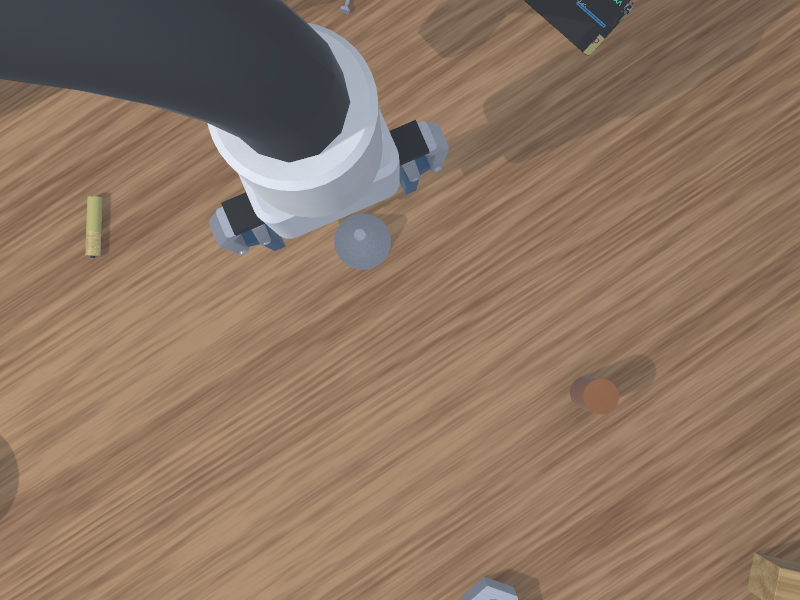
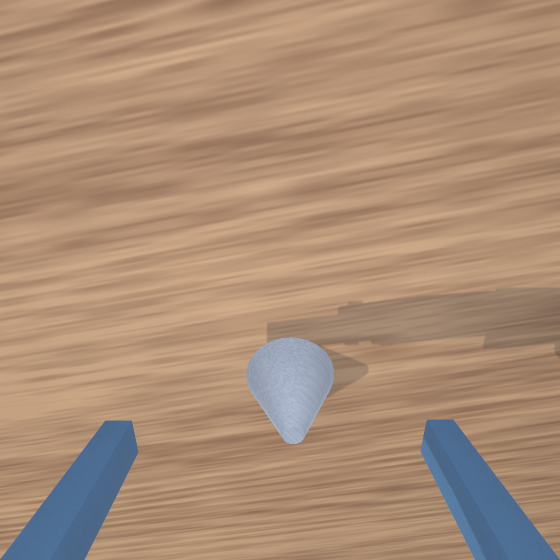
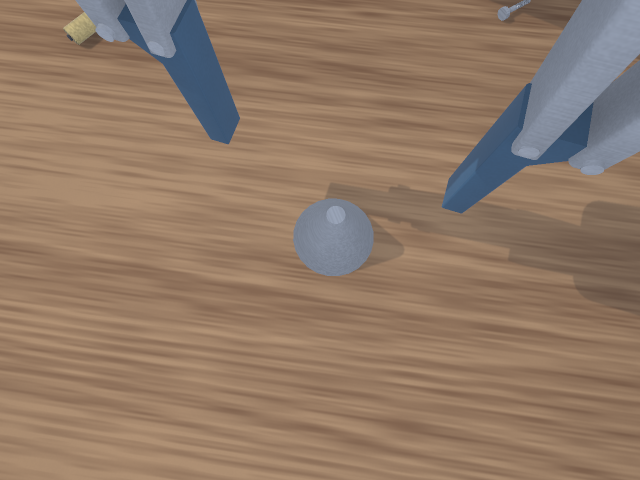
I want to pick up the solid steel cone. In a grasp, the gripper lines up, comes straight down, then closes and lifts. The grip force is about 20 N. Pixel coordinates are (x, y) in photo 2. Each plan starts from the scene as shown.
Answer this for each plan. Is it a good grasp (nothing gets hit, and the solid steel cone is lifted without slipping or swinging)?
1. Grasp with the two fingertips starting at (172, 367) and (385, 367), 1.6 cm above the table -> No
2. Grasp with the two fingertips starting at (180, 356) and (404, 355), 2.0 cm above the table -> No
